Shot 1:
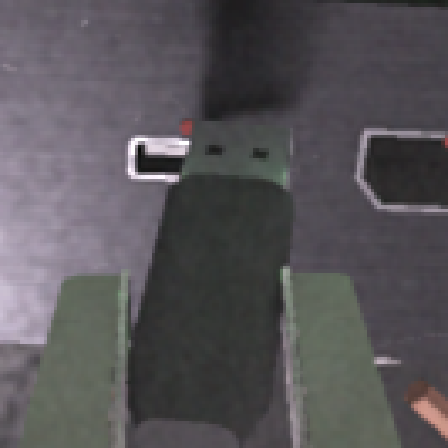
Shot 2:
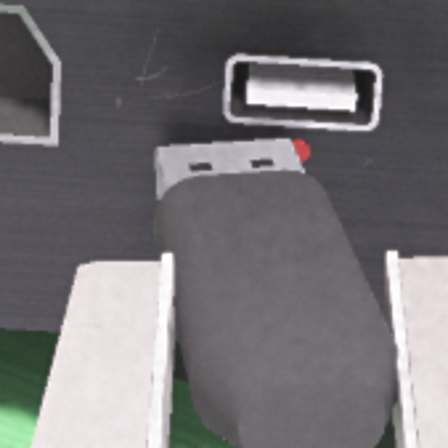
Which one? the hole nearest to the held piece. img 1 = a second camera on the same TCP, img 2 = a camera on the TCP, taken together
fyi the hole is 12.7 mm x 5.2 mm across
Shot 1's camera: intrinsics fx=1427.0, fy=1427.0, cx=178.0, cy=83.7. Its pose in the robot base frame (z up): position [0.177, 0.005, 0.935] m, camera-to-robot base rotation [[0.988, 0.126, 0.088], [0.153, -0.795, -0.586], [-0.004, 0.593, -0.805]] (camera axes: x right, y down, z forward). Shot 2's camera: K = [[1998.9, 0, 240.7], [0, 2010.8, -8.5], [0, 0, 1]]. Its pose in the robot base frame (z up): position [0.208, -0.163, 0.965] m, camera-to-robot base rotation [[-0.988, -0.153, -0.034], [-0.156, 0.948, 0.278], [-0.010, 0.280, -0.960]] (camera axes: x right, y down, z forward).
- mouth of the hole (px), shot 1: (185, 160)
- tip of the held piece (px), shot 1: (242, 137)
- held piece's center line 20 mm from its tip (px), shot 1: (222, 250)
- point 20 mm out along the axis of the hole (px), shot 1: (184, 273)
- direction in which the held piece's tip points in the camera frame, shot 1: [0.15, -0.58, 0.80]
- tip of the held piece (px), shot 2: (223, 165)
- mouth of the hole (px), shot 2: (302, 93)
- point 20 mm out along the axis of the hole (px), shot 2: (307, 176)
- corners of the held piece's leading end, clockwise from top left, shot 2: (154, 145), (290, 137), (291, 185), (156, 194)
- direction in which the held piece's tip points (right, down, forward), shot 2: [-0.13, -0.28, 0.95]
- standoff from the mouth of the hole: 2.7 mm
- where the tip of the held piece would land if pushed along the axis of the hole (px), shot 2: (224, 154)
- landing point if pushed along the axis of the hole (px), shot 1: (242, 123)

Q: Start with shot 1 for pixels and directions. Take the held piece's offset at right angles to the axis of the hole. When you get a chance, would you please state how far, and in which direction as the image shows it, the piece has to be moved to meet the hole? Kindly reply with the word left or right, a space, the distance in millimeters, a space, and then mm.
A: left 7.1 mm

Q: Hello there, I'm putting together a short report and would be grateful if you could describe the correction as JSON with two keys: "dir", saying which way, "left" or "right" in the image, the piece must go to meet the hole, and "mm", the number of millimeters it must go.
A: {"dir": "left", "mm": 7.1}

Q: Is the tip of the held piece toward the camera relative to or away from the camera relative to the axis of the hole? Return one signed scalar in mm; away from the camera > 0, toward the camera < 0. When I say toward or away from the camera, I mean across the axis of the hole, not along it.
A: -5.6

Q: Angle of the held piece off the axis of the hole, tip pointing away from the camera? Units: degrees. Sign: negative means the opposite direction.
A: 0

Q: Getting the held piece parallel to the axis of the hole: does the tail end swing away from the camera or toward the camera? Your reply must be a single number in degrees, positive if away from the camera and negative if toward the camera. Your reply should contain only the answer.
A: 0

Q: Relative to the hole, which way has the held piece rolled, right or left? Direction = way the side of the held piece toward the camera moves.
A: left

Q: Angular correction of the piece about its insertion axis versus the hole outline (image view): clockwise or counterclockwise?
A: clockwise
